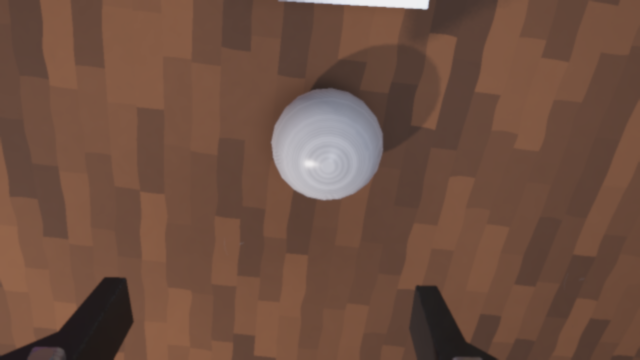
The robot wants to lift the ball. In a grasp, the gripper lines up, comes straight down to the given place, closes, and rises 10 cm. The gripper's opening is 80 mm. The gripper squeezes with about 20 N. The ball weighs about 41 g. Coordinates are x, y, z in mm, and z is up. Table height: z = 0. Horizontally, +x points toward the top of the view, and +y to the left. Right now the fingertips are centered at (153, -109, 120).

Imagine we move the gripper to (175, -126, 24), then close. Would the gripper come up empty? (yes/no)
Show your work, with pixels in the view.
Open fingertips: (237, 123) and (412, 129)
Their height above the table: 24 mm
Way in: clear.
The fingers overlap it by 26 mm from their tips.
Width at the pads: 50 mm
Once gripped, the pads press on it about 10° from head-on.
Weight: about 41 g
Center of mass: (327, 144), 8 mm horizontally from the middle of where it's gripped
The pads can hold that.
Answer: no

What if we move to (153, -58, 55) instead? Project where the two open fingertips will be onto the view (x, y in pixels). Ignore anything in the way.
(65, 197) and (259, 203)

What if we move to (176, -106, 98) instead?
(132, 194) and (395, 202)

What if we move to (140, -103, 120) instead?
(116, 336) and (387, 343)

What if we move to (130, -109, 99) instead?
(164, 314) and (395, 320)
